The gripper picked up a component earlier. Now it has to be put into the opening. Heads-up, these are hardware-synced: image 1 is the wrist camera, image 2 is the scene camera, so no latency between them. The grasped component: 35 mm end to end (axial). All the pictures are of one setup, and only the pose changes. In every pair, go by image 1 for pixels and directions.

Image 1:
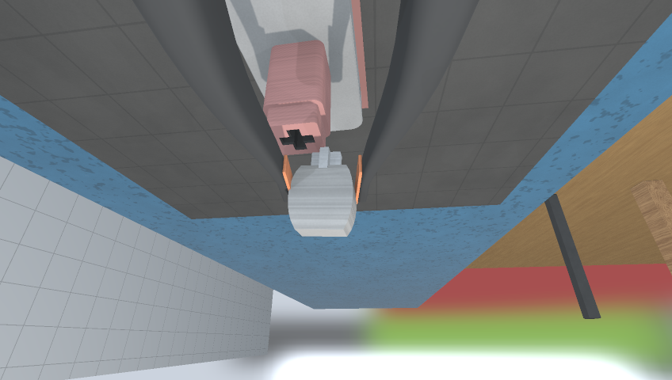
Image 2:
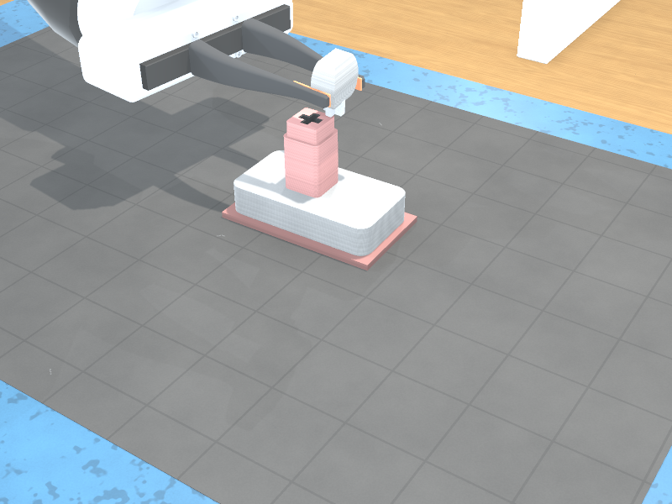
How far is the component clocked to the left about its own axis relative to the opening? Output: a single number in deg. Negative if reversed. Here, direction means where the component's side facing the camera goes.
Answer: 0
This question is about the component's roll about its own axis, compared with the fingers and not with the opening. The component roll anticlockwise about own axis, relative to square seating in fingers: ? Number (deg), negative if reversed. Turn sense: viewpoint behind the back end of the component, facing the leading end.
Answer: 9
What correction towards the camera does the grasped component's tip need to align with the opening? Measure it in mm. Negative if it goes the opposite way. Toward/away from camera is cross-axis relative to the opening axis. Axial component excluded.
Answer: 6
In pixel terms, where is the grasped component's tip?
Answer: (327, 153)
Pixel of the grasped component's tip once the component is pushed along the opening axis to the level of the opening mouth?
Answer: (327, 150)
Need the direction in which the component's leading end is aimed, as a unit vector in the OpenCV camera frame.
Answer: [0.05, -0.93, 0.37]
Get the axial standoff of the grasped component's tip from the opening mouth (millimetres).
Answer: 2 mm

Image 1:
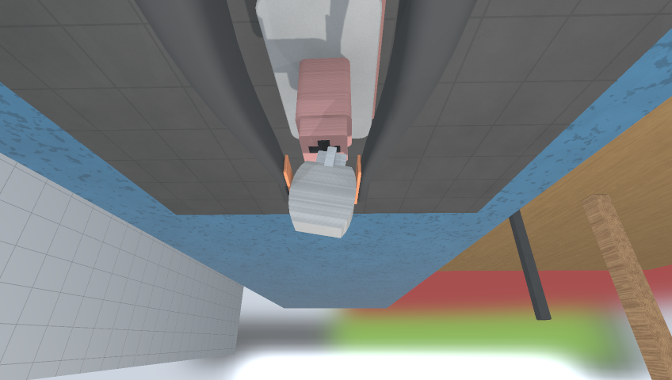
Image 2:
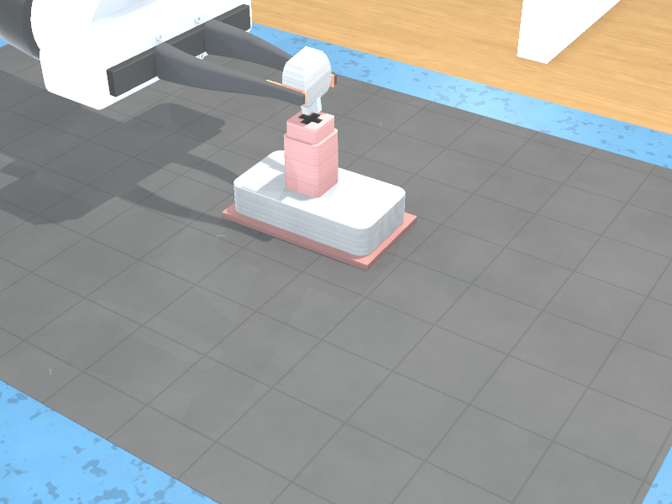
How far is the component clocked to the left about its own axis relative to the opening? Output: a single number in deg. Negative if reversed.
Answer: -3
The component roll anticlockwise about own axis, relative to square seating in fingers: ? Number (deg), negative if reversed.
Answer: 0
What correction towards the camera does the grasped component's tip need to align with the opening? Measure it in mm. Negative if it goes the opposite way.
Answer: -2
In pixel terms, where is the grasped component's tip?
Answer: (332, 154)
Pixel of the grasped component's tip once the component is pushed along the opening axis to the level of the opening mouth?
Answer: (332, 146)
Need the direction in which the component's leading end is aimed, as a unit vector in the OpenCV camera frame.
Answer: [0.16, -0.89, 0.43]
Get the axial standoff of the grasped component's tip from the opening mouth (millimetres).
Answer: 4 mm
